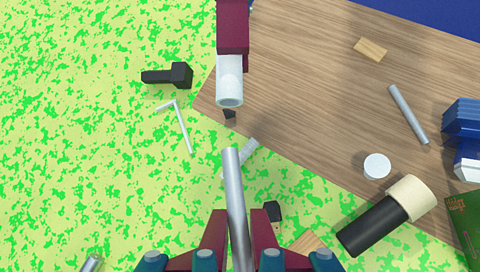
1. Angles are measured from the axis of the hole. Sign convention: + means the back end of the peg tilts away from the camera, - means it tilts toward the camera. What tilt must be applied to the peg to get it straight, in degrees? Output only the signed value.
+13
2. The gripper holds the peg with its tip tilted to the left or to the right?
The tip is tilted to the left.
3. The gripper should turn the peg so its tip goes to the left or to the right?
So the tip goes to the right.
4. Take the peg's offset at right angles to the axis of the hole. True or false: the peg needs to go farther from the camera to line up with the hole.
False
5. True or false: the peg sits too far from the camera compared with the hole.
True
